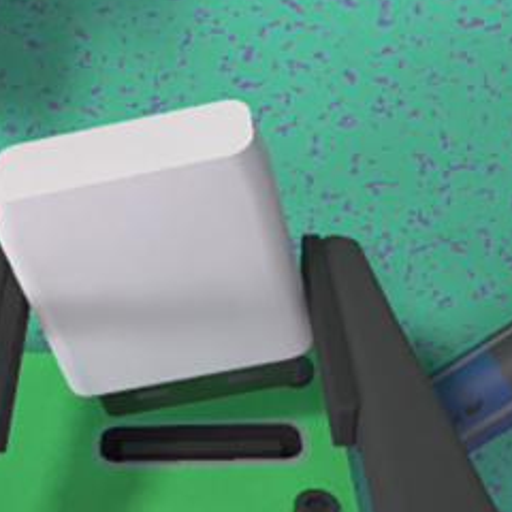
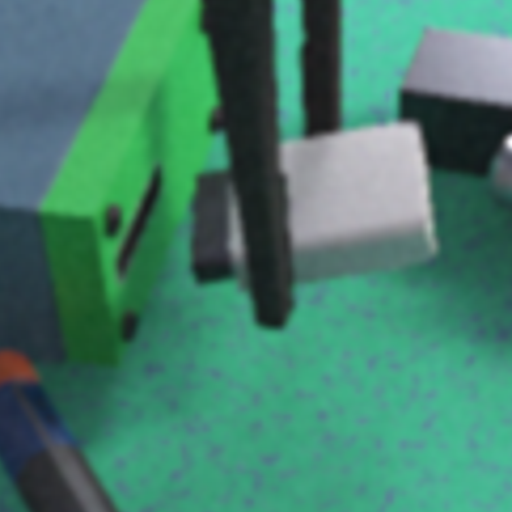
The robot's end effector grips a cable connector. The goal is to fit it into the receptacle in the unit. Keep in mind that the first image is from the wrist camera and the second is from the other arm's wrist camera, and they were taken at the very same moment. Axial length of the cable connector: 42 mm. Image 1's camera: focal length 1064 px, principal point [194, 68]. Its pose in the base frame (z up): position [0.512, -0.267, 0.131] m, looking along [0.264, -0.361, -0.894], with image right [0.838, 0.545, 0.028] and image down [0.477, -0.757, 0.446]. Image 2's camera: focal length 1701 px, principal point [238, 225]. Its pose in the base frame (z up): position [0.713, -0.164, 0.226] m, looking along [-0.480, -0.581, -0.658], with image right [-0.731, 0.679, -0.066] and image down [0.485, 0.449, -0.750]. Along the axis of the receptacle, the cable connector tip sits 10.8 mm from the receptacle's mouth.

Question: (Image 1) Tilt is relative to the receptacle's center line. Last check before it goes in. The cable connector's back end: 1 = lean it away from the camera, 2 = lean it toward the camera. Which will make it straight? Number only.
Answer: 1

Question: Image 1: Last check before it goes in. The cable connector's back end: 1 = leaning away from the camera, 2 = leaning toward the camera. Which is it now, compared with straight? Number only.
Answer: 2

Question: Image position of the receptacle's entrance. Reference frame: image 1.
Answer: [200, 442]

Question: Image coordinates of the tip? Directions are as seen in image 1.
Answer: [203, 382]

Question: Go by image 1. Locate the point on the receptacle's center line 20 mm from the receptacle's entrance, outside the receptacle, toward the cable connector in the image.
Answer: [201, 328]

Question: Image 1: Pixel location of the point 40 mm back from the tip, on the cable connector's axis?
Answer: [123, 164]

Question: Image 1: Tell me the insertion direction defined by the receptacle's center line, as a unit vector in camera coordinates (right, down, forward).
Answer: [0.00, 0.89, 0.45]

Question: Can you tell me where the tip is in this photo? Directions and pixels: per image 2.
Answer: [196, 228]

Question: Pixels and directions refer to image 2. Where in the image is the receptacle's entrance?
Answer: [139, 221]

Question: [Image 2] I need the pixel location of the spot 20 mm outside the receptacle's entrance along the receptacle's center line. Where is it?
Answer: [245, 233]

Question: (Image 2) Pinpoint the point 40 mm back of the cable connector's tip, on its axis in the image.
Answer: [413, 191]

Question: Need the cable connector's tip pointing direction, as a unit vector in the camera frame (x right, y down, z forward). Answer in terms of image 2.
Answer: [-0.97, 0.16, 0.16]

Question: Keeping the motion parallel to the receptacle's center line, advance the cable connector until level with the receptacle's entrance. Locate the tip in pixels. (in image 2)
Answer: [139, 221]

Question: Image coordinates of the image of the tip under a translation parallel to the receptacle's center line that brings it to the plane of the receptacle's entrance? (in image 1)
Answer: [202, 442]
